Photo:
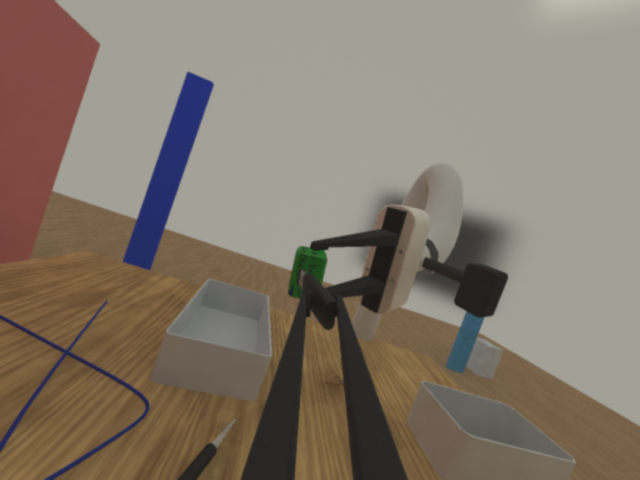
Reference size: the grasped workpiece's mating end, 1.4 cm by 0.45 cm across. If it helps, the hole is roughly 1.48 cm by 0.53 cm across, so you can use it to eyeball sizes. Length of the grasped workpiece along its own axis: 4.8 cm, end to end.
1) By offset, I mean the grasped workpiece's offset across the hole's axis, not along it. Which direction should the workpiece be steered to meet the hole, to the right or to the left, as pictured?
It should be steered to the left.
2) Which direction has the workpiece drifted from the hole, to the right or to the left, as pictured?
It has drifted to the right.
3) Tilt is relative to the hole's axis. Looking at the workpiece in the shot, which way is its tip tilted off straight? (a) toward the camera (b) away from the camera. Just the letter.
a
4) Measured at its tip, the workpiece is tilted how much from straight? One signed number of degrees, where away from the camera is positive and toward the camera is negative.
-2°
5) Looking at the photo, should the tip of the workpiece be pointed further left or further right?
It should be pointed further right.
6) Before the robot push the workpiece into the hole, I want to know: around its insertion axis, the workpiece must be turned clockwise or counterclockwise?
Clockwise
